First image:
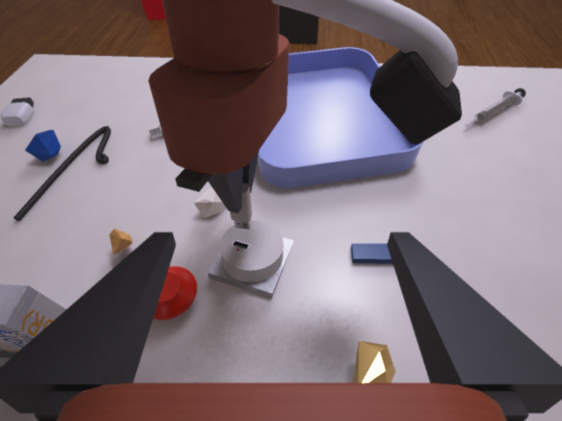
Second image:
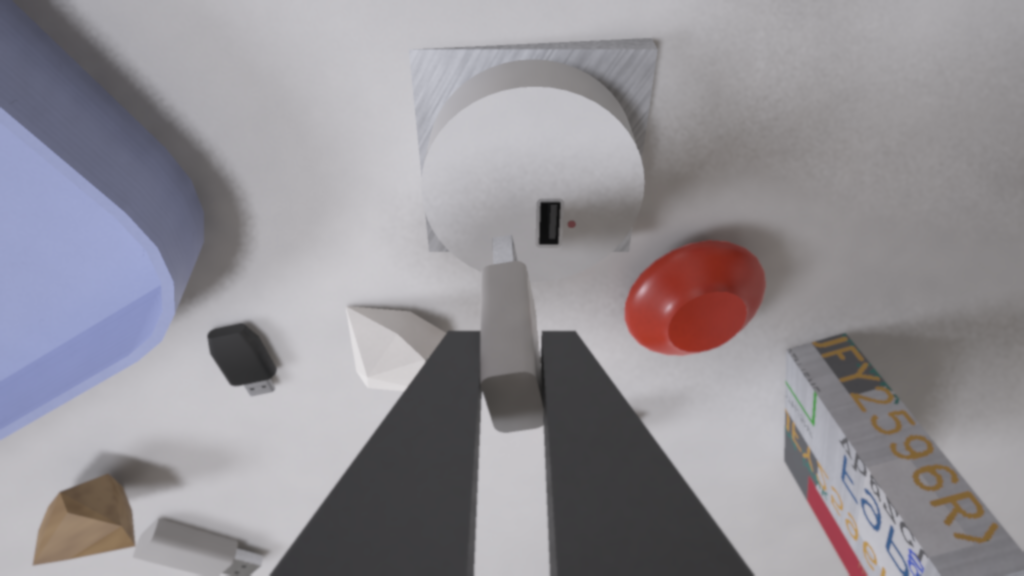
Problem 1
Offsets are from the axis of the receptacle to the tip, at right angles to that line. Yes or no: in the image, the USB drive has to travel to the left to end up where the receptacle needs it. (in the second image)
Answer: No
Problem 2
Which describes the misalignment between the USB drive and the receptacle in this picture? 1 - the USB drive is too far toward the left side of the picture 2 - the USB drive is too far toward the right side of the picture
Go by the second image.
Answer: 1
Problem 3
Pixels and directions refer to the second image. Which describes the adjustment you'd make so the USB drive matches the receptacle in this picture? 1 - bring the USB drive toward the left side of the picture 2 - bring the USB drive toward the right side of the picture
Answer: 2
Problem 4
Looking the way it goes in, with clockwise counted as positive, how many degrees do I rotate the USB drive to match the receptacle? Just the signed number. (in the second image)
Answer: +10
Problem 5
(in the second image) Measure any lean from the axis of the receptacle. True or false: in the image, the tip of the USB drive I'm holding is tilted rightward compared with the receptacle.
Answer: False
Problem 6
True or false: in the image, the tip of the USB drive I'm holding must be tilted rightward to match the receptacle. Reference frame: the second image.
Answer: True
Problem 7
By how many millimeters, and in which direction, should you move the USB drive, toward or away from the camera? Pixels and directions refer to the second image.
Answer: 1.3 mm toward the camera
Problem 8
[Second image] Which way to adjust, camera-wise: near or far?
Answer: Near.
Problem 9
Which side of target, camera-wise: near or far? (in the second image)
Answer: Far.
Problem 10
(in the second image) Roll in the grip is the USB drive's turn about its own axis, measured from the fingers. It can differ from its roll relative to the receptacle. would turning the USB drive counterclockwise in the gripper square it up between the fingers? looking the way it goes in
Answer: no
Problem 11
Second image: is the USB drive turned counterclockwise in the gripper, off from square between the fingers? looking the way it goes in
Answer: yes
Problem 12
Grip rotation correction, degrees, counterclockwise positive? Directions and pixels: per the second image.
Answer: -10°
